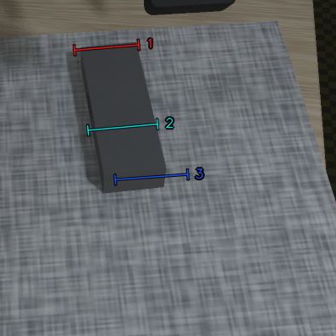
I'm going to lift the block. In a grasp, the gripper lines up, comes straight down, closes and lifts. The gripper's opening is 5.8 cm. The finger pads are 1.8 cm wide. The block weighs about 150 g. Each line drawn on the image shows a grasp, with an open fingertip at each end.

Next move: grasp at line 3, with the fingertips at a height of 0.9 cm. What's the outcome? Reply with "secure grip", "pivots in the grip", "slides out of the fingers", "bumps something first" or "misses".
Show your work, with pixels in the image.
Open fingertips: (115, 179) and (187, 174)
Way in: a finger hits the block at (114, 159).
Answer: bumps something first
